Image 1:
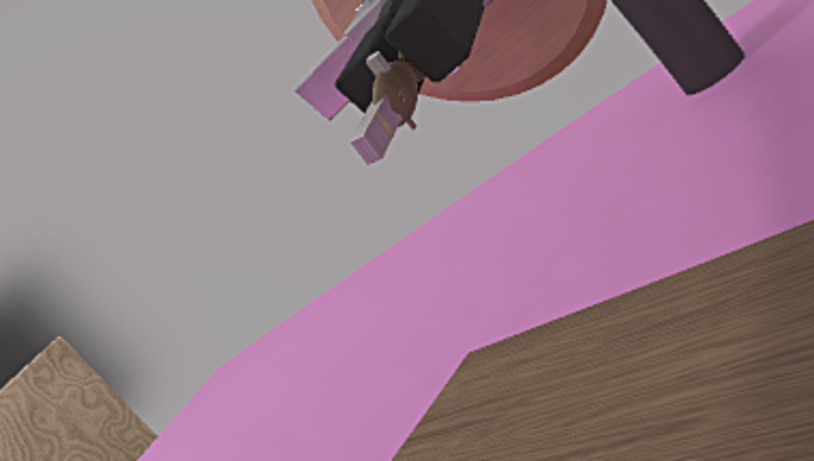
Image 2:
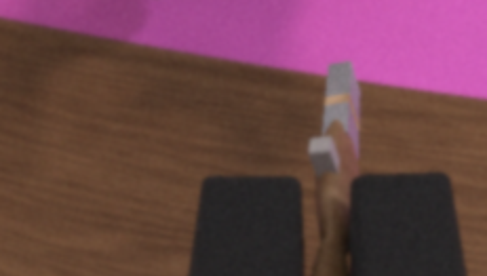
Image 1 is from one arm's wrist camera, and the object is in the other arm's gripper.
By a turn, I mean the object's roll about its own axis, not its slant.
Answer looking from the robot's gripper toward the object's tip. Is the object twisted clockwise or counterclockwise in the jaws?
Counterclockwise
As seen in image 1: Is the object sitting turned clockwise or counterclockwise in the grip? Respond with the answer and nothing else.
Clockwise
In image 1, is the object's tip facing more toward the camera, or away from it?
Toward
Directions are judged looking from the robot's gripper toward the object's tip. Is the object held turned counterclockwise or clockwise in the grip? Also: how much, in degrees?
13° counterclockwise
